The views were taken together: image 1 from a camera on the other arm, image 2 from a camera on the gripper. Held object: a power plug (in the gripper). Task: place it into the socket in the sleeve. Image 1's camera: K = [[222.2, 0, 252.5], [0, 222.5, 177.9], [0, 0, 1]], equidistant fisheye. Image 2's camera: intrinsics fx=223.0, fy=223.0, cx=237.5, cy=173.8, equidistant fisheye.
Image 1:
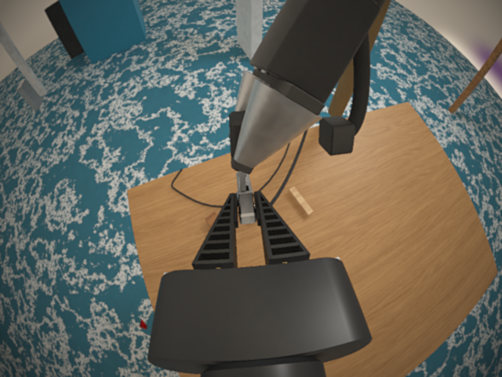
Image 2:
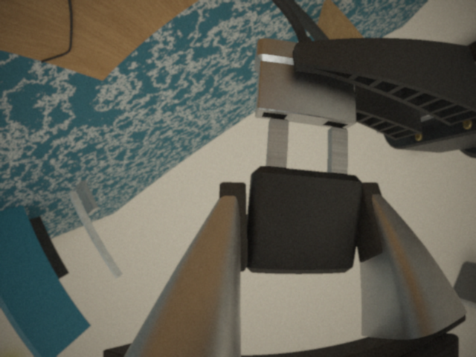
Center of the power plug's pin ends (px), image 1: (241, 181)
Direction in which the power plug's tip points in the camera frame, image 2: [0.09, -0.99, 0.09]
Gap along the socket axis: 0.7 mm
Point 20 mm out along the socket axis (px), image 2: (302, 179)
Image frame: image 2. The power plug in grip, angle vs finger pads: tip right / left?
Right
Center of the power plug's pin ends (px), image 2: (309, 124)
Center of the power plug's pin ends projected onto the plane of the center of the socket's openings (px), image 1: (241, 182)
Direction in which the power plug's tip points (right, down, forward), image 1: [0.01, 0.89, 0.46]
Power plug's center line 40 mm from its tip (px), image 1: (239, 129)
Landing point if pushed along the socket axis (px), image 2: (309, 122)
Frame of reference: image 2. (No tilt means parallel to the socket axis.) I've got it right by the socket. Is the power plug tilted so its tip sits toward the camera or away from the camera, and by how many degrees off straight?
Tip away from the camera, 3°
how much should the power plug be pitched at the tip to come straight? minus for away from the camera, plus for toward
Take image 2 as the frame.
+3°
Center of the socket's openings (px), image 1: (243, 181)
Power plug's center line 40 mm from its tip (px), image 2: (301, 241)
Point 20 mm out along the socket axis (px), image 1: (241, 156)
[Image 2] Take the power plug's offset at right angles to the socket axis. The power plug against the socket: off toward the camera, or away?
away
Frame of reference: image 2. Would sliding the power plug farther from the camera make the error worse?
Yes
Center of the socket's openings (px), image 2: (306, 120)
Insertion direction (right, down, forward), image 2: [0.09, -0.99, 0.04]
